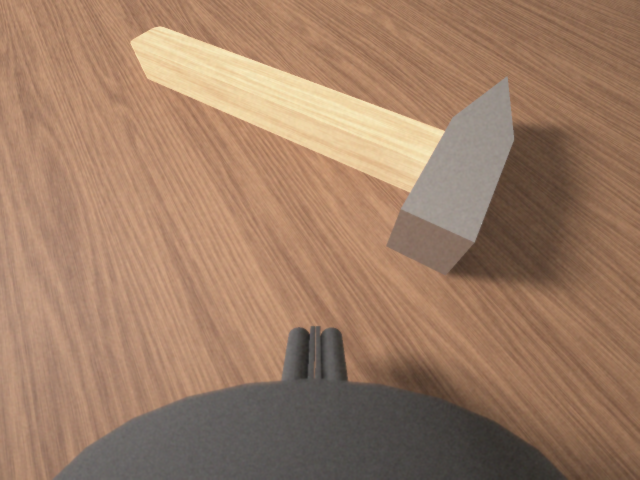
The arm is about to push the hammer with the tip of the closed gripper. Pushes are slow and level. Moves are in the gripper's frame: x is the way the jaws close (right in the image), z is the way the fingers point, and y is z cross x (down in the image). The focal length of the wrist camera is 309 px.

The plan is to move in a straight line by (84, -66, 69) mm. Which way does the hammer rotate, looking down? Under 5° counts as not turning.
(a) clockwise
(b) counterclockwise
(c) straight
b

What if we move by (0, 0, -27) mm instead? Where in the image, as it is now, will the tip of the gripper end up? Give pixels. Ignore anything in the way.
(314, 394)

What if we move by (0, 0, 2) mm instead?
(315, 336)
